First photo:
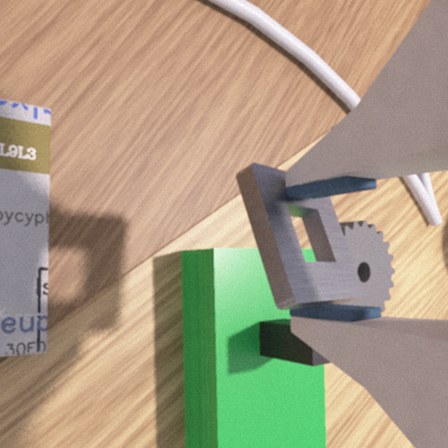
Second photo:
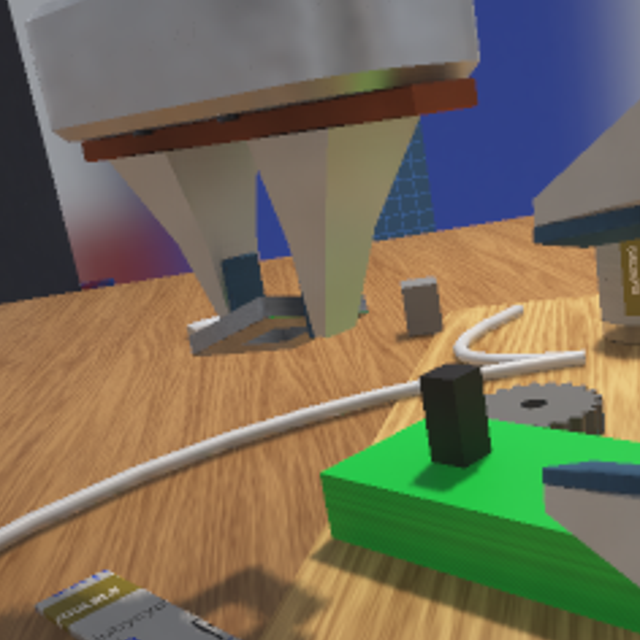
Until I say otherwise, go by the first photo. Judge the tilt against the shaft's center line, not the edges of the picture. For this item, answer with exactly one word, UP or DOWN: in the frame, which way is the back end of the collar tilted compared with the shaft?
UP
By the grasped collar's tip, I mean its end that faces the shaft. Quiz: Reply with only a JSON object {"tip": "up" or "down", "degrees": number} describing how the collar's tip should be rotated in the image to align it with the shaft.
{"tip": "up", "degrees": 21.5}
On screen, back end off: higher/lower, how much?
Higher, 21.5°
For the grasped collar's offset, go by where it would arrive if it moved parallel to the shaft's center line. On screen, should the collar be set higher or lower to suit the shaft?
lower
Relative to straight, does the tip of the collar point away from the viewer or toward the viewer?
toward
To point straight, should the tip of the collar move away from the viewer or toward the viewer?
away
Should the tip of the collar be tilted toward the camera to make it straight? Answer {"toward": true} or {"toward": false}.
{"toward": false}
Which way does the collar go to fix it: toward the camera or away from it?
Away from the camera, 32 mm.
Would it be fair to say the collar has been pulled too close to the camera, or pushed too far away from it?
pulled
